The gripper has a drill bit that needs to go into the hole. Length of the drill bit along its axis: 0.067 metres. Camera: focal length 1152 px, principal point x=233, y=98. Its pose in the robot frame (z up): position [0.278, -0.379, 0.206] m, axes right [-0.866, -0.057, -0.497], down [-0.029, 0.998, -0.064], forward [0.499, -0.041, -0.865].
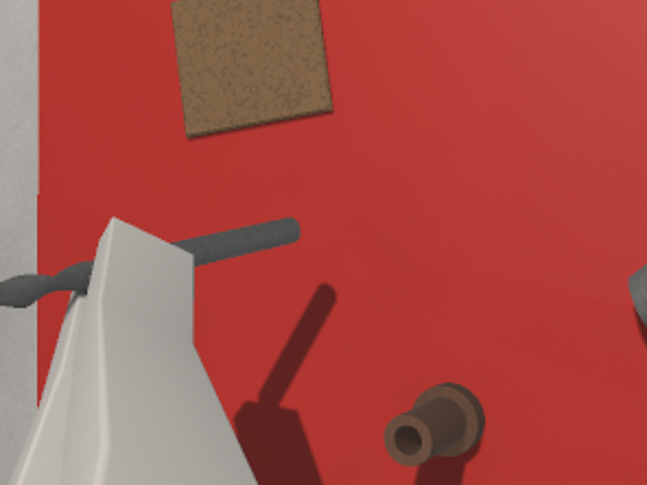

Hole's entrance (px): x=407, y=440
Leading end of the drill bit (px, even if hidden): x=292, y=229
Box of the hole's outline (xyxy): [393, 425, 421, 455]
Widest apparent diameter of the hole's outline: 31 px
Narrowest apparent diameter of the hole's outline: 26 px
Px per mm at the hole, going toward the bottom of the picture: 6.3
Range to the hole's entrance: 20.2 cm
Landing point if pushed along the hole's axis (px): x=294, y=229
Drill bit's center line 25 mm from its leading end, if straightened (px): x=220, y=235
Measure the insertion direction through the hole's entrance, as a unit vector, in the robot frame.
[0.00, 0.00, -1.00]
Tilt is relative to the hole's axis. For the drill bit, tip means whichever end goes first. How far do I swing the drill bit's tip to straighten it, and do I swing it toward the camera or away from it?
15°, away from the camera
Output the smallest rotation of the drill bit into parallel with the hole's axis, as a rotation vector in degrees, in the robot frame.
[8, -13, 0]
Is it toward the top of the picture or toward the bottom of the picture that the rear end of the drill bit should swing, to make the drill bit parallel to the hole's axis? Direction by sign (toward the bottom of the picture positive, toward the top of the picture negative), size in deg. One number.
-3
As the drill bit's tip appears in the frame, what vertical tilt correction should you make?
Tip tilted down
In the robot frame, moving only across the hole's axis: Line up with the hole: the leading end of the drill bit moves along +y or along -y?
+y
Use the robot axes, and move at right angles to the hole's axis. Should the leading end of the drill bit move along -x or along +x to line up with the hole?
-x
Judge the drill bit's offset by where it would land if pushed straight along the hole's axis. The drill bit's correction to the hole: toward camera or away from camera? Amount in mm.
Toward camera, 9.9 mm.
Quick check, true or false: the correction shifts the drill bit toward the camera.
True
